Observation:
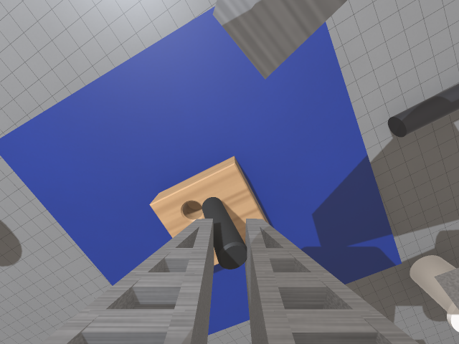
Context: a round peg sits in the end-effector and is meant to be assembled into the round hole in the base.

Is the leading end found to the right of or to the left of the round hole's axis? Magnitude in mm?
right, 7 mm
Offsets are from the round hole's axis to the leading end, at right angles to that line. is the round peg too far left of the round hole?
no
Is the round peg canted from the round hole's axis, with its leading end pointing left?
yes
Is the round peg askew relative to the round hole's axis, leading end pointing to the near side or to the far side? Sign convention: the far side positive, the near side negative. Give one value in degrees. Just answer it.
5
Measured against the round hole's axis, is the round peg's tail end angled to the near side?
yes
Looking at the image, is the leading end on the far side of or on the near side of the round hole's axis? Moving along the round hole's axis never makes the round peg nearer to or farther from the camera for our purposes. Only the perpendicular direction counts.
near side
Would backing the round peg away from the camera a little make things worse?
No
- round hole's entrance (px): (192, 211)
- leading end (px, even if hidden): (212, 206)
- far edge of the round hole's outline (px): (190, 220)
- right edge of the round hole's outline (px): (202, 213)
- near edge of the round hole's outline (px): (194, 202)
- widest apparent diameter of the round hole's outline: 21 px
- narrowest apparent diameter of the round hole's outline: 18 px
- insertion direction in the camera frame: [0.00, -0.30, 0.95]
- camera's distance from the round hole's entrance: 9.0 cm
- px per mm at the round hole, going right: 2.4
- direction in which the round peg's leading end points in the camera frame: [-0.26, -0.27, 0.93]
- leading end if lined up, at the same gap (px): (191, 214)
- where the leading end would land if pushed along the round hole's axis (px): (212, 202)
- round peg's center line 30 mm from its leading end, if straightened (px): (202, 257)
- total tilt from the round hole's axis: 15 degrees
